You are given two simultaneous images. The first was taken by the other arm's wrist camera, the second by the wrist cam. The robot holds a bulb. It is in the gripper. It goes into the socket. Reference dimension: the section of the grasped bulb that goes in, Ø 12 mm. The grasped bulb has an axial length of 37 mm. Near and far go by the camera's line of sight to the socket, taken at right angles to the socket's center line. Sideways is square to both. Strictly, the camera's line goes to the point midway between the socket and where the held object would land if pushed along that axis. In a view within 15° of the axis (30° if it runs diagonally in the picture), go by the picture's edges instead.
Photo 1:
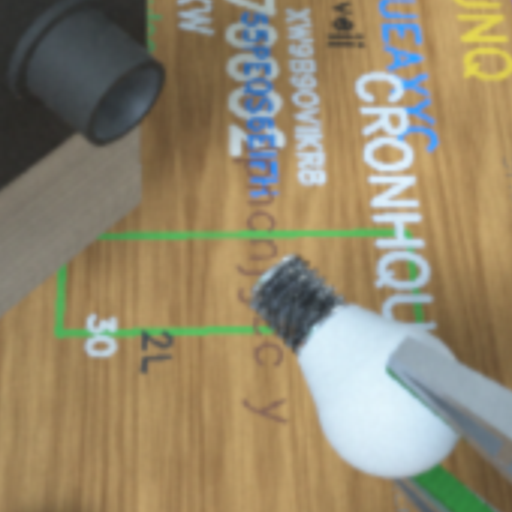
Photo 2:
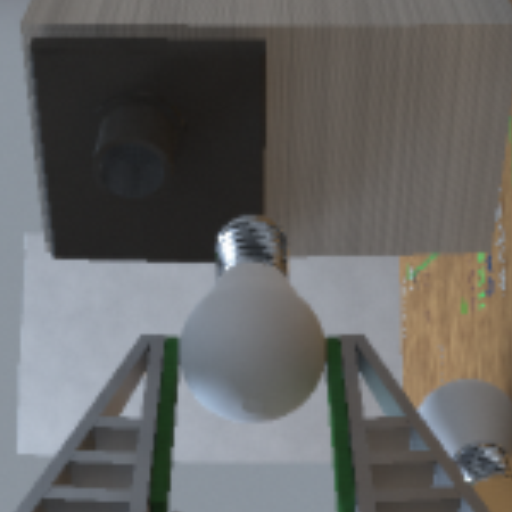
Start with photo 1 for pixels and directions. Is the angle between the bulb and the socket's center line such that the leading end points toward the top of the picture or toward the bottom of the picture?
Up
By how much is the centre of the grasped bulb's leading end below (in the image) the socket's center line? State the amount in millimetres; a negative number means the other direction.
5.5
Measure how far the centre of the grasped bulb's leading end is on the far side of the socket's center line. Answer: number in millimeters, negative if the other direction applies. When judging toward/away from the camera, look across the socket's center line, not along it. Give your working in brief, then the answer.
Photo 1: leading end at (273, 279), socket at (126, 103)
Photo 2: leading end at (252, 240), socket at (131, 171)
Let g be the gap along the axis, d the offset away from photo 1's camera, and s the offset downward in photo 1
s ≈ 5.5 mm
In photo 1 it looks 34.8 mm out along the axis: 0.9 g + 0.44 d - 0.01 s = 34.8
In photo 2 it looks 22.1 mm across the axis (right is positive): 0.81 d + 0.59 s = 22.1
Solving: g = 27.3 mm, d = 23.3 mm
=> 23.3
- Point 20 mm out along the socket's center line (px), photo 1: (225, 187)
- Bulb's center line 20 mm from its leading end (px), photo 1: (364, 371)
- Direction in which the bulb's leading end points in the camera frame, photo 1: [-0.68, -0.62, 0.39]
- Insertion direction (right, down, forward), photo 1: [-0.73, -0.58, 0.36]
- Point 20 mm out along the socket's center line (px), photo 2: (119, 233)
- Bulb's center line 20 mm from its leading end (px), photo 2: (252, 325)
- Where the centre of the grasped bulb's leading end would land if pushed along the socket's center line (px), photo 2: (253, 153)
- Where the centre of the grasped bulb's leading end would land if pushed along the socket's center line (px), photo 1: (150, 172)
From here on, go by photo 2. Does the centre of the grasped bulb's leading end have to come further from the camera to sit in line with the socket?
Yes
